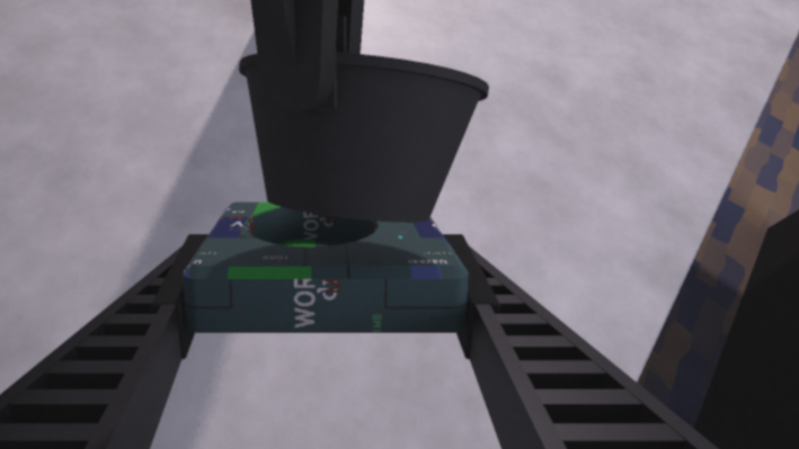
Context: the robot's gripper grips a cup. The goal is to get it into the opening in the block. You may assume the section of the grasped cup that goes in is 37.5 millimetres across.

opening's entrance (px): (311, 222)
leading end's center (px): (347, 208)
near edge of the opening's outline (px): (309, 246)
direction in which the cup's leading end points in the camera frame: [-0.11, 0.99, 0.00]
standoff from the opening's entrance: 14.0 mm
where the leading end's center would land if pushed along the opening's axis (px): (347, 265)
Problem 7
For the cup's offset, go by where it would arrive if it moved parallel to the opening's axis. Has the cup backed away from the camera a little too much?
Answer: No
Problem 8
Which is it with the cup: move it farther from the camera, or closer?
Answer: Move it farther from the camera, 32.1 mm.
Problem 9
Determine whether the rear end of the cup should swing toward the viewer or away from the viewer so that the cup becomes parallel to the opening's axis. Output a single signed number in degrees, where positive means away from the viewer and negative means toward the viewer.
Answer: -10.5
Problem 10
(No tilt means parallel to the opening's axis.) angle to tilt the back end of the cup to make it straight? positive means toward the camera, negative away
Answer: +10.5°
